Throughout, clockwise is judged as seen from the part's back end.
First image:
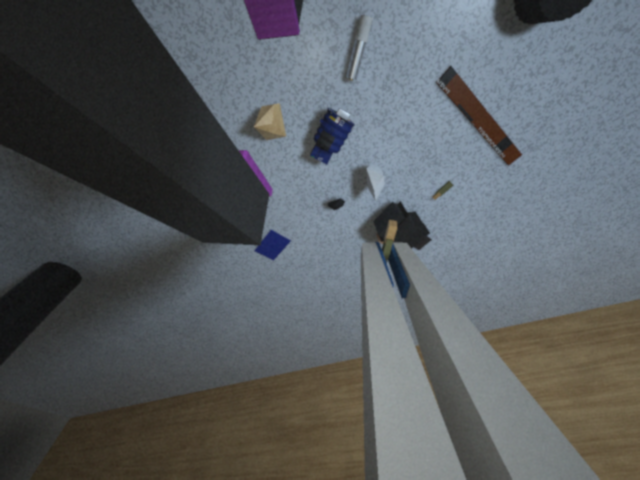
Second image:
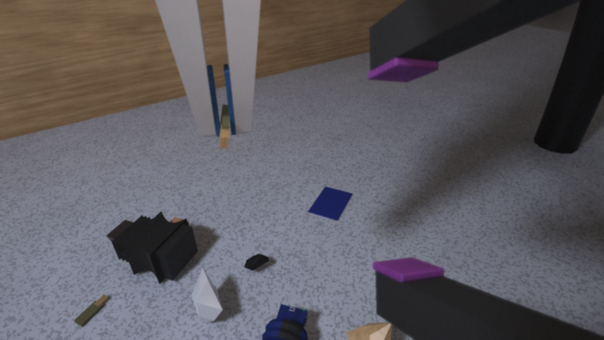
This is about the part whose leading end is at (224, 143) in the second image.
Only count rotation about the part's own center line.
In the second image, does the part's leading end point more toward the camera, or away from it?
toward
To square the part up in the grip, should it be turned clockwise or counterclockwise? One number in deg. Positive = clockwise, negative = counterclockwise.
12.2
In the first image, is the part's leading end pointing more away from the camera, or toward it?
toward
